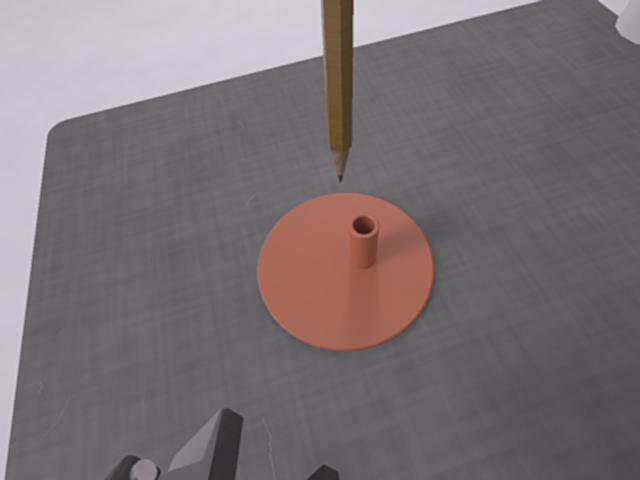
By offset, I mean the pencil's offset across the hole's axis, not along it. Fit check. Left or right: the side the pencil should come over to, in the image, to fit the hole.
Right

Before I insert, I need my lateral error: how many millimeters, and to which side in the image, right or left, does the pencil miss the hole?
11 mm, left

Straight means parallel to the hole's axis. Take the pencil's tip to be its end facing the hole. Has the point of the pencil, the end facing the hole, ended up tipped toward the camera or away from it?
Toward the camera

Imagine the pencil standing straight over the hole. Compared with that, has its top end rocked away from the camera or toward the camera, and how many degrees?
Away from the camera, 4 degrees.

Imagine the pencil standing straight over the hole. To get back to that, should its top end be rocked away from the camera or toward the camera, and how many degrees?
Toward the camera, 4 degrees.

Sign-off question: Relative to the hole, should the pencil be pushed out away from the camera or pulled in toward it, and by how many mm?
In toward the camera, 6 mm

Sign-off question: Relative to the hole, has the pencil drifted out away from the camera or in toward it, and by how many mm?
Out away from the camera, 6 mm

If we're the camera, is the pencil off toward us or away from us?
away from us
